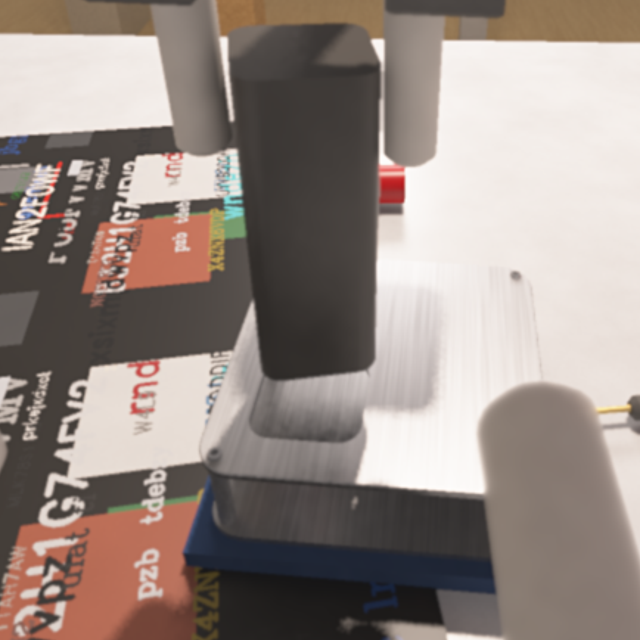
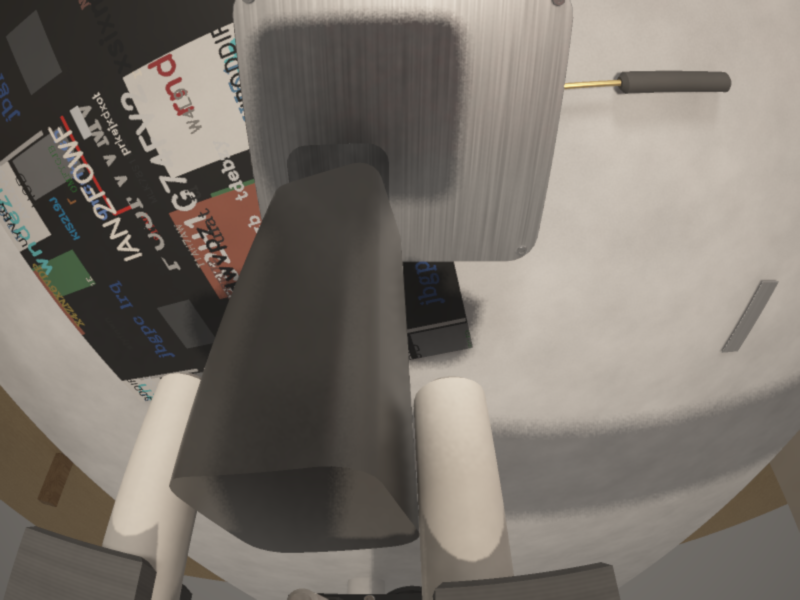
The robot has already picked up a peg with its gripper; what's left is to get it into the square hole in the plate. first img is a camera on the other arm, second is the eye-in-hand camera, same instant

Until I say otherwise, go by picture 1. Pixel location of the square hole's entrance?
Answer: (311, 396)
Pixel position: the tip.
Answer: (315, 336)
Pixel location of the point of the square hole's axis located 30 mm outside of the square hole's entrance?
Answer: (305, 319)
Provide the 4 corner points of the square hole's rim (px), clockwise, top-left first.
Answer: (269, 354), (371, 361), (359, 445), (243, 436)
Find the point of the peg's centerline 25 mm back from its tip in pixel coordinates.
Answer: (311, 264)
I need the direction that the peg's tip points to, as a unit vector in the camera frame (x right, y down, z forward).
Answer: [-0.03, 0.81, 0.59]
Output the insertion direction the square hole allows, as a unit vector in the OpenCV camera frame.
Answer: [-0.01, 0.81, 0.59]
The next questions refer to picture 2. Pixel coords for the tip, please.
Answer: (337, 221)
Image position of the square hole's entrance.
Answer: (339, 190)
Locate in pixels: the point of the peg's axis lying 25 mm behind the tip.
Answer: (328, 277)
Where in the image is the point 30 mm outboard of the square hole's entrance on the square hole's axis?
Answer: (327, 242)
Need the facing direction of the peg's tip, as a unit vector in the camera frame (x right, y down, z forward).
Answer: [-0.04, -0.64, 0.77]
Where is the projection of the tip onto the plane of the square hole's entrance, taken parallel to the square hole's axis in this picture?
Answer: (345, 186)
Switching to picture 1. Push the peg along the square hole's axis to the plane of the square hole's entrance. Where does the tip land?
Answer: (318, 393)
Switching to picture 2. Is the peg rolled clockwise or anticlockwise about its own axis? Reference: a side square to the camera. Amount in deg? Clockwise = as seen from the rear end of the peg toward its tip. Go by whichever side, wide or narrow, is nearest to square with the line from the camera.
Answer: anticlockwise, 28°
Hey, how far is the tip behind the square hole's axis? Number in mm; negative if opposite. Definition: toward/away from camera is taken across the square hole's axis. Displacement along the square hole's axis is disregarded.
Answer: -2.0
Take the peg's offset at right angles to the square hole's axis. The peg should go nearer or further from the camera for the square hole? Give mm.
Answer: Further, 2.0 mm.
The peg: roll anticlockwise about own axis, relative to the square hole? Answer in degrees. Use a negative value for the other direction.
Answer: +15
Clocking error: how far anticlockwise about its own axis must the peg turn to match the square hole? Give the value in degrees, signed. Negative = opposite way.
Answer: -15
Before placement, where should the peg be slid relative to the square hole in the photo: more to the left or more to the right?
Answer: It should be slid more to the left.
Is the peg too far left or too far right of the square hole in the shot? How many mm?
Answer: Right, 1.5 mm
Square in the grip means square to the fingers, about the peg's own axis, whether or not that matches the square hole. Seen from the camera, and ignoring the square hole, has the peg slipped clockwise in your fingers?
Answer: No
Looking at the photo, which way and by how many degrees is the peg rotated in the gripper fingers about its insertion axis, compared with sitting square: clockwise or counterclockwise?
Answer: counterclockwise, 15°
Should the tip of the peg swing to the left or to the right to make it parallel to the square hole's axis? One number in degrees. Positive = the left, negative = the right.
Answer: -1
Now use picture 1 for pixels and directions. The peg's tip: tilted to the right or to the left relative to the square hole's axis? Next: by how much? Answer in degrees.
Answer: left, 1°
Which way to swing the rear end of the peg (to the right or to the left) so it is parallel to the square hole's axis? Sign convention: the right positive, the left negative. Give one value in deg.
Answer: -1
